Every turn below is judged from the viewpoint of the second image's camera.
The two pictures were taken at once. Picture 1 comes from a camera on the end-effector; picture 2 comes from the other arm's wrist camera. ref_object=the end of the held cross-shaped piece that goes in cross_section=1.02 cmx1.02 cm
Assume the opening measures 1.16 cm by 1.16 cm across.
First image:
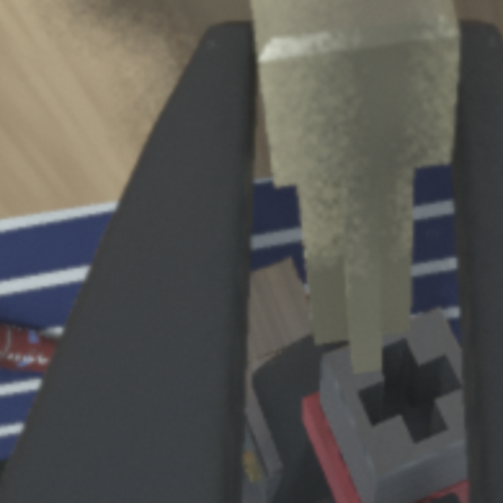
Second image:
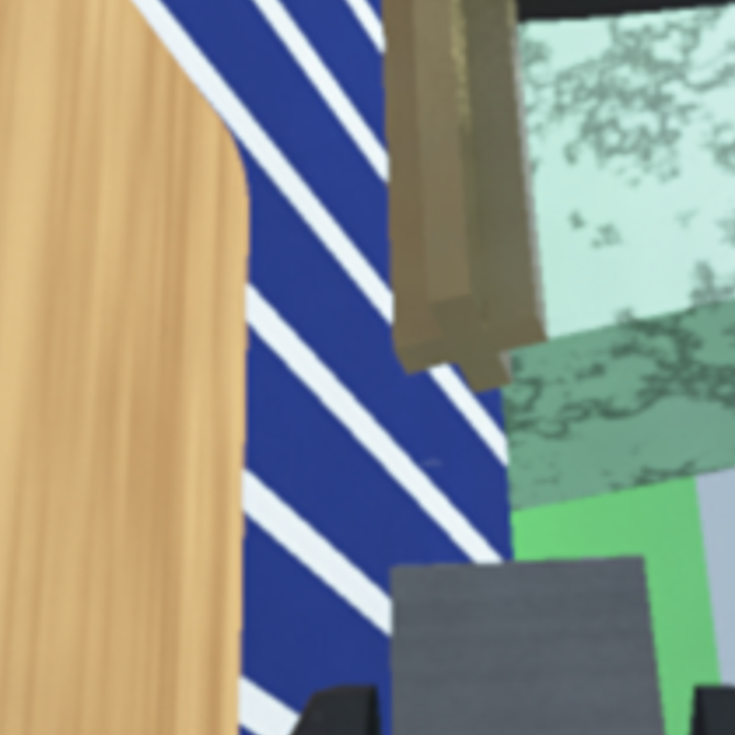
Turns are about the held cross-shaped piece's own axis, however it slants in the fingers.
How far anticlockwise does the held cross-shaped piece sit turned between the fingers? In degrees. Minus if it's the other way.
-7.8
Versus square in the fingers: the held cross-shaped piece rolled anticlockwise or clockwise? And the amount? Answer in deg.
Clockwise, 7.8 degrees
